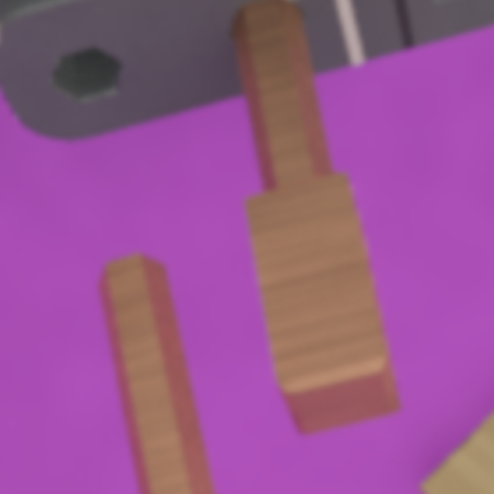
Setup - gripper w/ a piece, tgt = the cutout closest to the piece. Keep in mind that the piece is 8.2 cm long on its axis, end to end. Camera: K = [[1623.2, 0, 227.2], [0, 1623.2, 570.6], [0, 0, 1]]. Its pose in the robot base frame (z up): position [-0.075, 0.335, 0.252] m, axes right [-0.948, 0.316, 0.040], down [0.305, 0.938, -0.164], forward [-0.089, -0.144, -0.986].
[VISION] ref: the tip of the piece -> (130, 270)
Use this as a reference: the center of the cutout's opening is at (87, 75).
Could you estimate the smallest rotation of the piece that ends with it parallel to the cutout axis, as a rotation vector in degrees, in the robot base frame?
[1, 1, -3]
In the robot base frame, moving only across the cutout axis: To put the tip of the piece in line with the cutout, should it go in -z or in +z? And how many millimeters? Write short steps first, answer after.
Move right ≈ -1.8 mm, along [-0.98, 0.18, 0.02]
Move away from the camera ≈ -2.5 mm, along [0.02, 0.26, -0.96]
z: -1.8 × 0.02 + -2.5 × -0.96 = 2.4 mm
=> 2.4 mm +z
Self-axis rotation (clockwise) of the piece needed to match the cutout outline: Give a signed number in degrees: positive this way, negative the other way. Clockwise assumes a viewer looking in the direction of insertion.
0
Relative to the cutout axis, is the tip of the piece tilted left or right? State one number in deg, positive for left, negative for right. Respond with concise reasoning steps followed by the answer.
Tip at (130, 270)
20 mm back along its center line: (161, 420)
If it were straight, that would be at (151, 420)
The difference has a component of 10.0 px right
At about 9.12 px/mm, that's 10.0 / 9.12 = 1.1 mm
Its tail end leans asin(1.1 / 20) = 3° that way, so its tip points left
=> +3
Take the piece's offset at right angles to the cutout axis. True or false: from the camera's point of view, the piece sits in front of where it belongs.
False
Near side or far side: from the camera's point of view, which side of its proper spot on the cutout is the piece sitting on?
Far side
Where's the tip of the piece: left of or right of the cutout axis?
Right
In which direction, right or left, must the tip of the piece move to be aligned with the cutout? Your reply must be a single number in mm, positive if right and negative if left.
-1.8
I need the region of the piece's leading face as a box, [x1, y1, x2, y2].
[102, 252, 158, 286]
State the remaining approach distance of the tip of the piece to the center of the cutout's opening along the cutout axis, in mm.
27.0 mm
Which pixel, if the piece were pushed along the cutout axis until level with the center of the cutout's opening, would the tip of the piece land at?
(104, 87)
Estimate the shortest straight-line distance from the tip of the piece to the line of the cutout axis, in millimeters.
3.1
